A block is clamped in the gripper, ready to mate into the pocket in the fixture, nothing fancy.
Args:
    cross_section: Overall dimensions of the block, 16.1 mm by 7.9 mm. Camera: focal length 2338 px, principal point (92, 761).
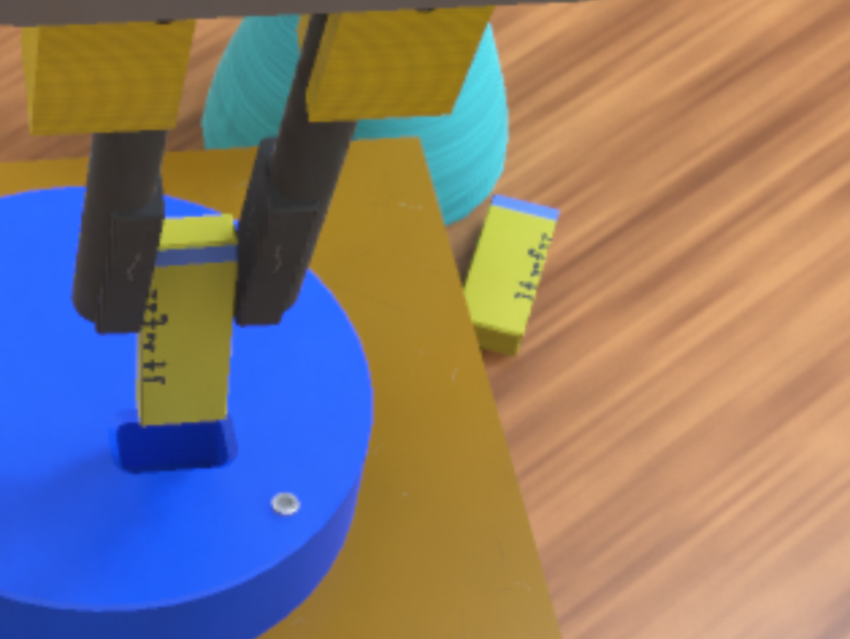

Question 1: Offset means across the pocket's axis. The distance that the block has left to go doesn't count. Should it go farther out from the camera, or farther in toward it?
Farther out from the camera, 1.5 mm.
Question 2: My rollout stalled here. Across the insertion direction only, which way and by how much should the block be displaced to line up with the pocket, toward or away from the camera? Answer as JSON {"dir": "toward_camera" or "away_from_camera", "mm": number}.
{"dir": "away_from_camera", "mm": 1.5}
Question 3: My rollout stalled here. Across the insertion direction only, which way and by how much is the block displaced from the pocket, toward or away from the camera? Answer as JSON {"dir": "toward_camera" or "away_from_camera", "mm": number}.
{"dir": "toward_camera", "mm": 1.5}
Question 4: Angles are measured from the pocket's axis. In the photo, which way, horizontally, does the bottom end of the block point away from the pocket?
Right
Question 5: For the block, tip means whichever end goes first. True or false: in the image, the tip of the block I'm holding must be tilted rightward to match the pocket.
False
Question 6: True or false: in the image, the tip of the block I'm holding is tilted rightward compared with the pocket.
True
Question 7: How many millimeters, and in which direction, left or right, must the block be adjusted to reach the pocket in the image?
1.0 mm, left
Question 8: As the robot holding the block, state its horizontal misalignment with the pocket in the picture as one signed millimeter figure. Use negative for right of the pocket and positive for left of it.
-1.0 mm
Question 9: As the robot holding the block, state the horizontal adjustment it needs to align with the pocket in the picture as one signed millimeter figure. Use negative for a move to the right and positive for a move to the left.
+1.0 mm
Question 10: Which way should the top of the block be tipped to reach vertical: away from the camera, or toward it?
toward
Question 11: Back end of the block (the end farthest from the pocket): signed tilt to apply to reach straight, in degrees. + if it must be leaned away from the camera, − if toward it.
-5°
